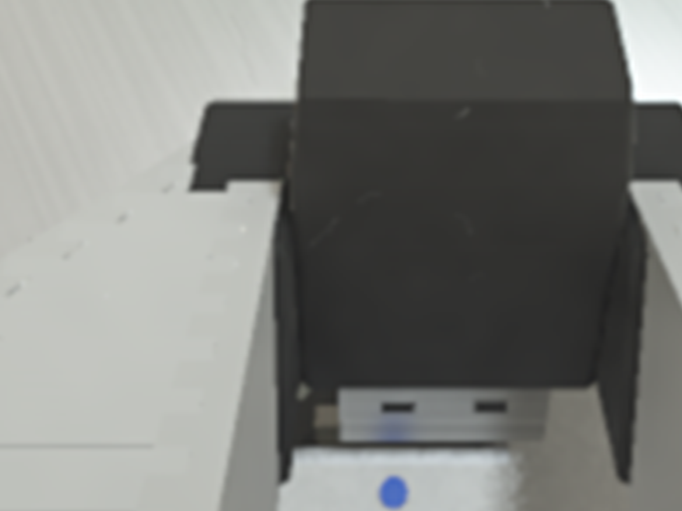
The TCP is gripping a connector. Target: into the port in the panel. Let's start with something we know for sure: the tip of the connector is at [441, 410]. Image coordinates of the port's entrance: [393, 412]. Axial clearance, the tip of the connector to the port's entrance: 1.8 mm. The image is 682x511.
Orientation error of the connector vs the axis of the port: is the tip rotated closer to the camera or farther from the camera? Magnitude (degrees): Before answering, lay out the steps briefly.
Tip at [441, 410]
30 mm back along its center line: [458, 113]
If it were straight, that would be at [462, 235]
The difference has a component of 129.3 px farther from the camera
At about 17.3 px/mm, that's 129.3 / 17.3 = 7.5 mm
Its back end leans asin(7.5 / 30) = 14° that way, so its tip points closer to the camera
Answer: closer, 14°
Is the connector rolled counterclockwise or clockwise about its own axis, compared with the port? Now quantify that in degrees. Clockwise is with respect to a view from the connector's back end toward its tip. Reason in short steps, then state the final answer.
Across its tip, its midline runs from [341, 410] to [540, 410]
Matched to the port, that would run from [341, 410] to [540, 410]
So it's rolled about 0°
Answer: 0°
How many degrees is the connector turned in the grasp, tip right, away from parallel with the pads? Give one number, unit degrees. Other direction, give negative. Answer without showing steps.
0
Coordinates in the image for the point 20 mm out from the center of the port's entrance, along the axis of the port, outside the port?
[396, 310]
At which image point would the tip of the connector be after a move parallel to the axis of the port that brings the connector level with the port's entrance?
[440, 418]
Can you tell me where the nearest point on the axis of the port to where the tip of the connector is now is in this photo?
[393, 404]
